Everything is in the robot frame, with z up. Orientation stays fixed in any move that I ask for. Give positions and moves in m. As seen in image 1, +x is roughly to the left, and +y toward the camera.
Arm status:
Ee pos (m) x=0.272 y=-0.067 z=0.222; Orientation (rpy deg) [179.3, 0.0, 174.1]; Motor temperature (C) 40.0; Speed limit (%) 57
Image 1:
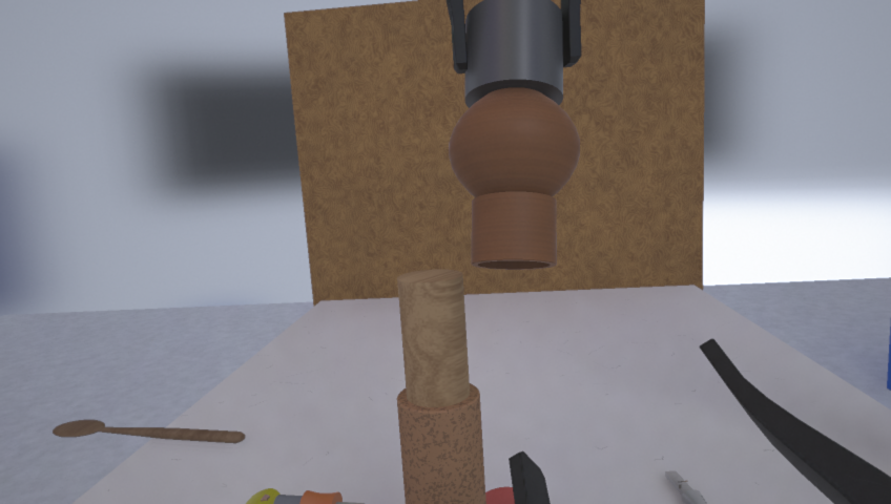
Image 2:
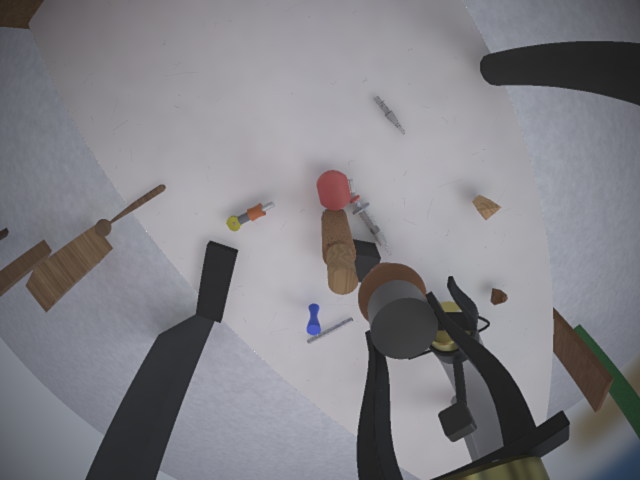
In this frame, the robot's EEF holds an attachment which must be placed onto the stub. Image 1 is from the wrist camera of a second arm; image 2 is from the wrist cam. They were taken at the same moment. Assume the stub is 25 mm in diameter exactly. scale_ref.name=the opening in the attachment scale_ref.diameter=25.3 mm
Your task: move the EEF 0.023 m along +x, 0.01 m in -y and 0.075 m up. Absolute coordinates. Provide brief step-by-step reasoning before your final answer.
Now at x=0.272 y=-0.067 z=0.222
Move by x=0.023 y=-0.010 z=0.075
x: 0.272 + 0.023 = 0.295
y: -0.067 - 0.010 = -0.077
z: 0.222 + 0.075 = 0.297
Answer: x=0.295 y=-0.077 z=0.297
